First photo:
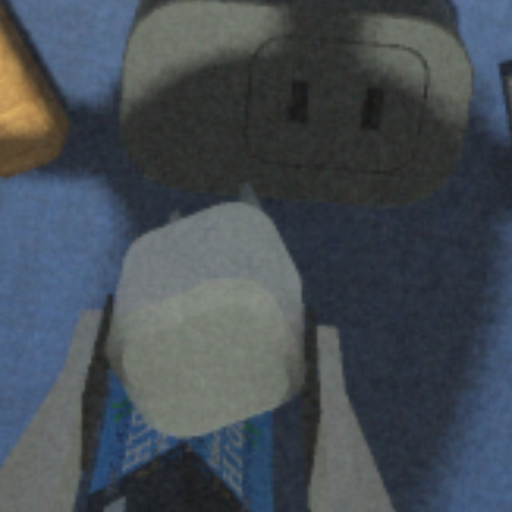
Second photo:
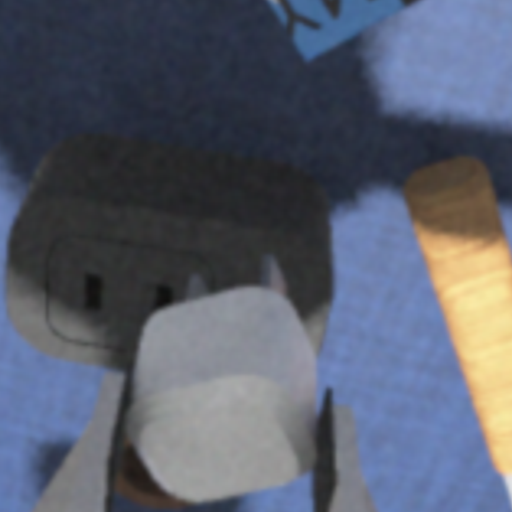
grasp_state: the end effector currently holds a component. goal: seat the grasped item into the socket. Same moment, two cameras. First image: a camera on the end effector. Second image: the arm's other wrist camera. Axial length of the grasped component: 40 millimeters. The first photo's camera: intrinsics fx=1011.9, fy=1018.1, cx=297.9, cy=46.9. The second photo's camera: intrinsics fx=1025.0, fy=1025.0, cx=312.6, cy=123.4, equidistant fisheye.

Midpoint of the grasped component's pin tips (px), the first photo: (217, 212)
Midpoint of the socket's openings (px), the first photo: (335, 106)
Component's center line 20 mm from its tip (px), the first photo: (212, 281)
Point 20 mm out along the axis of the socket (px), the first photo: (343, 164)
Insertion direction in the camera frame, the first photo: [-0.03, -0.39, 0.92]
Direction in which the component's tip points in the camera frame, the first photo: [-0.04, -0.35, 0.93]
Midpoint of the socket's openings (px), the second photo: (128, 299)
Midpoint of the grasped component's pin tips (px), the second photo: (237, 278)
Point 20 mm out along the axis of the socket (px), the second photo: (111, 367)
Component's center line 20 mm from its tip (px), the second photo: (229, 357)
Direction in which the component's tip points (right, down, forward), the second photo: [0.00, -0.46, 0.89]
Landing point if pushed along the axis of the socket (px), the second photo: (241, 242)
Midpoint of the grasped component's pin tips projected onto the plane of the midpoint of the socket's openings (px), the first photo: (220, 177)
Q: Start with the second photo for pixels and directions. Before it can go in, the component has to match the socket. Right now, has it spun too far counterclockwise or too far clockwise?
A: counterclockwise
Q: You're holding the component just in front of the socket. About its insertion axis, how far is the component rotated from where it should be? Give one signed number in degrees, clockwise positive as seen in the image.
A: -29°
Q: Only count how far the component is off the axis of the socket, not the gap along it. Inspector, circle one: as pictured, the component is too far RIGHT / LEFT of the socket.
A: Right
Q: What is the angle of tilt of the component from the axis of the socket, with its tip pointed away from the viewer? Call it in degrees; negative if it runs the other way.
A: -2
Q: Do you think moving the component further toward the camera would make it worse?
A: Yes
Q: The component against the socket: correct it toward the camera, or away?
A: away
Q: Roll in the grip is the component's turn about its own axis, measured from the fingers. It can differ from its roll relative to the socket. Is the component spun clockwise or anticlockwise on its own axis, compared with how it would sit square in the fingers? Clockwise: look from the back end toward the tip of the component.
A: Anticlockwise
